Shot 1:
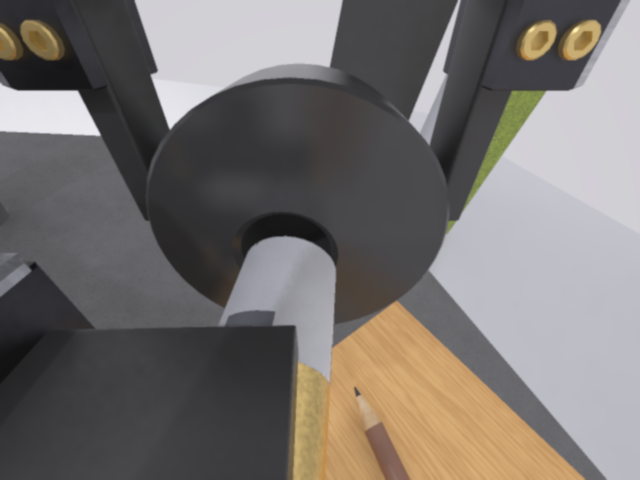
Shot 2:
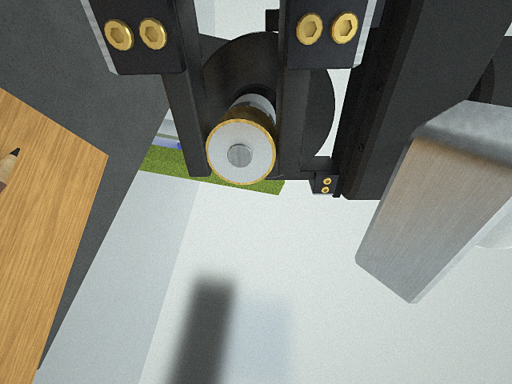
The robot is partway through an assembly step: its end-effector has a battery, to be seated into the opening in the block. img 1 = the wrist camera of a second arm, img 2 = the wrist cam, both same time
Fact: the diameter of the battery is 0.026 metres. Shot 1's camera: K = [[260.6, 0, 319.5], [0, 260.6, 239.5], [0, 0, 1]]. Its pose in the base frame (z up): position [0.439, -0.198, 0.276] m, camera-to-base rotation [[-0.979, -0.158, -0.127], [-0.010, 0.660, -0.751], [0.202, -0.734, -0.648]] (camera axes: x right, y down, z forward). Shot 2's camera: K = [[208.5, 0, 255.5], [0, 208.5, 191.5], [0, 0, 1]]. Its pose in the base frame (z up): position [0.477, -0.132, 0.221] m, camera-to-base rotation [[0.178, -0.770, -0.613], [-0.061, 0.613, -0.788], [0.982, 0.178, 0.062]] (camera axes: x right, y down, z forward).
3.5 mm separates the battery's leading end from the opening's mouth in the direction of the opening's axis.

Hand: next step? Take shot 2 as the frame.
Tilt the battery's back end 4 degrees right and 4 degrees away from the camera, pivoting on its tip. Move the battery 1.8 mm right and 1.8 mm toward the camera. Then guide it straight in.
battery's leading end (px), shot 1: (290, 269)
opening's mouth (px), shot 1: (285, 256)
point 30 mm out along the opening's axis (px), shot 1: (270, 354)
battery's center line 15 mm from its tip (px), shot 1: (280, 315)
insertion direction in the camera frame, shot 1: [0.00, -0.62, 0.78]
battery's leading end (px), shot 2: (252, 118)
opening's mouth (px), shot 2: (256, 113)
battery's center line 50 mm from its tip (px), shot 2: (240, 155)
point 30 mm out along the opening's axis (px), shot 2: (255, 135)
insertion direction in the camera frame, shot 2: [0.01, -0.62, 0.78]
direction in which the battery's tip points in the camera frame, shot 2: [0.08, -0.55, 0.83]
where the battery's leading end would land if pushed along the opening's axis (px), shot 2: (252, 116)
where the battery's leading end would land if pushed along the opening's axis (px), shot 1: (291, 261)
